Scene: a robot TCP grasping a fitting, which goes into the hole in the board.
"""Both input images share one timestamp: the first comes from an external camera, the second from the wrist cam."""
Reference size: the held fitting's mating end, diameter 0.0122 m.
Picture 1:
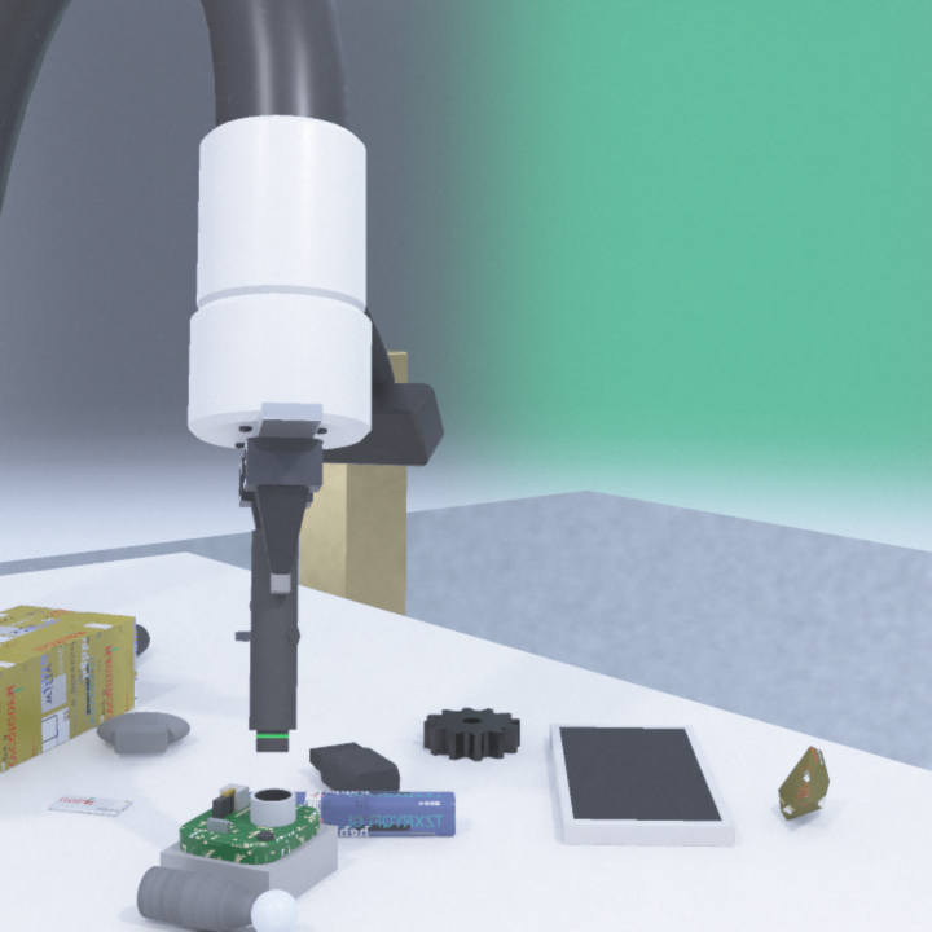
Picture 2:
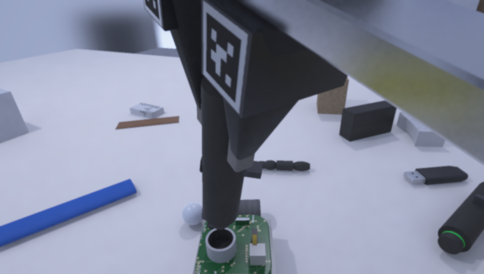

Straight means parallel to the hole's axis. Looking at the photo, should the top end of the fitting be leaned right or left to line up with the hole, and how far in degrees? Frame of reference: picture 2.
Left, 5°
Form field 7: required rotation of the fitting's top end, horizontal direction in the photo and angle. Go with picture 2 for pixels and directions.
Left, 5°
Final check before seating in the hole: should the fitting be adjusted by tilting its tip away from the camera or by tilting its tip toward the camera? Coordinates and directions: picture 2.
It should be adjusted by tilting its tip 17° toward the camera.
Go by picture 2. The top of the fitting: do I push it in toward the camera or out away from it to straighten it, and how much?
Out away from the camera, 17 degrees
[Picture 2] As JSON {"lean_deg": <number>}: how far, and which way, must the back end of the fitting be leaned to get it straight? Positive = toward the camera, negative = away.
{"lean_deg": -17}
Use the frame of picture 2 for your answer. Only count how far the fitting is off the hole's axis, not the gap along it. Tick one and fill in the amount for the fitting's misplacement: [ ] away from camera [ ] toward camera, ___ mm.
Toward camera, 1.5 mm
